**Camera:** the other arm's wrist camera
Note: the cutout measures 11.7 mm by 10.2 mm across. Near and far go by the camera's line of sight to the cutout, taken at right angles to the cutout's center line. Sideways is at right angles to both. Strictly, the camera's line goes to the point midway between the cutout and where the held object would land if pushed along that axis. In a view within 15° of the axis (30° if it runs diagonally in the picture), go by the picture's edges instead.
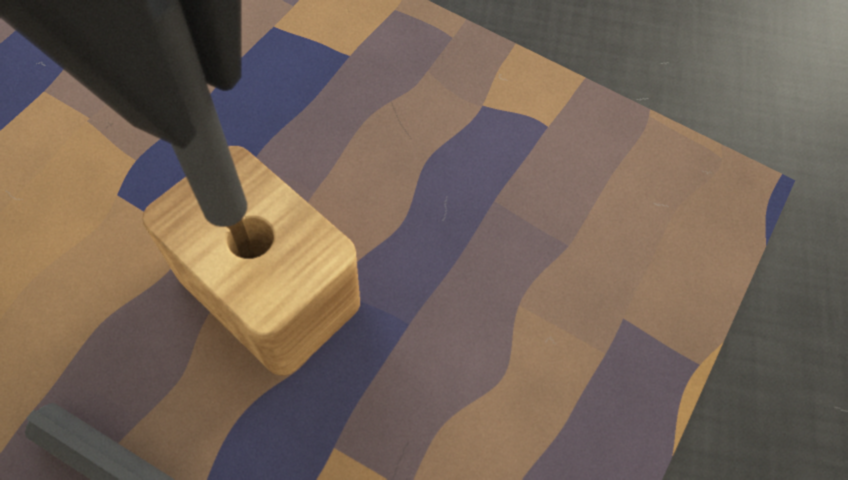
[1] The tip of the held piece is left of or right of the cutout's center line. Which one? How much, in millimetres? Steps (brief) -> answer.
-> Bottom at [225, 208], cutout at [250, 237]
Gap along the axis ≈ 12.7 mm
Pushed straight in, it lands at [237, 237]
Its miss has a component of 12.1 px left
Scale that way ≈ 4.68 px/mm
Offset = 12.1 / 4.68 = 2.6 mm
Final answer: left, 2.6 mm

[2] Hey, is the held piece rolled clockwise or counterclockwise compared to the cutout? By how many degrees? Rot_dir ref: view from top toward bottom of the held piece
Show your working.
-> Across its bottom, its midline runs from [214, 224] to [236, 193]
Matched to the cutout, that would run from [210, 221] to [240, 196]
So it's rolled about 17° counterclockwise
Final answer: counterclockwise, 17°
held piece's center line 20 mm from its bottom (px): [203, 153]
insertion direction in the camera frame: [-0.04, 0.46, 0.89]
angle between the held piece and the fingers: 0°
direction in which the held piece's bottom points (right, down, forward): [-0.04, 0.46, 0.89]
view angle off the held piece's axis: 32°
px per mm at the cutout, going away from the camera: 4.0
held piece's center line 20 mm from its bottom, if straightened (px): [203, 153]
